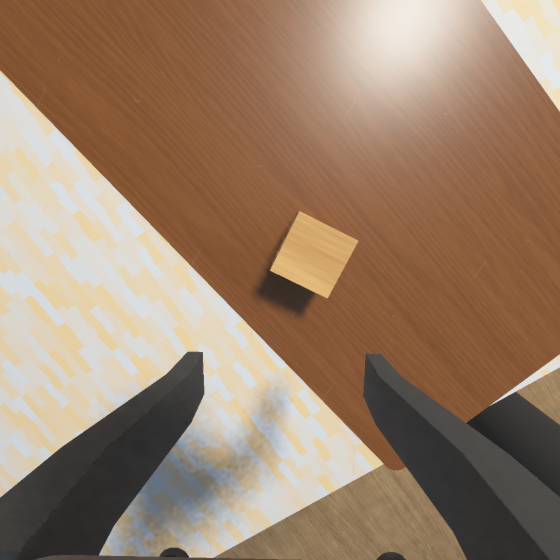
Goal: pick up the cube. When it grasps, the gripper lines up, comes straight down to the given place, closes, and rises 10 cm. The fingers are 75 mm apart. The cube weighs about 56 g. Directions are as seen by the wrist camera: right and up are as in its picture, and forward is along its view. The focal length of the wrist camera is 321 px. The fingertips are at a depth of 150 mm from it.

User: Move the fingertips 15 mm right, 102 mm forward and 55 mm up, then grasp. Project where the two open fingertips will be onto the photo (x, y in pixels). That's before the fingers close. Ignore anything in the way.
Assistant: (253, 265) and (349, 266)

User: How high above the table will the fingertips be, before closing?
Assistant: 17 mm

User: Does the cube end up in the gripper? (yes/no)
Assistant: yes
